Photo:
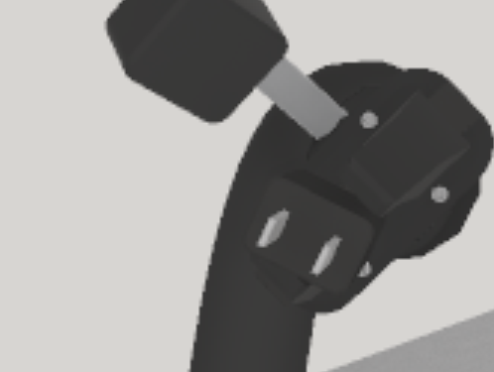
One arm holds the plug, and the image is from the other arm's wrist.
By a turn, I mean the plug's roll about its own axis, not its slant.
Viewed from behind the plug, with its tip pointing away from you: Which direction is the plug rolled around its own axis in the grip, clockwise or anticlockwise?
Clockwise
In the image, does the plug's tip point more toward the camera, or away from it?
Toward
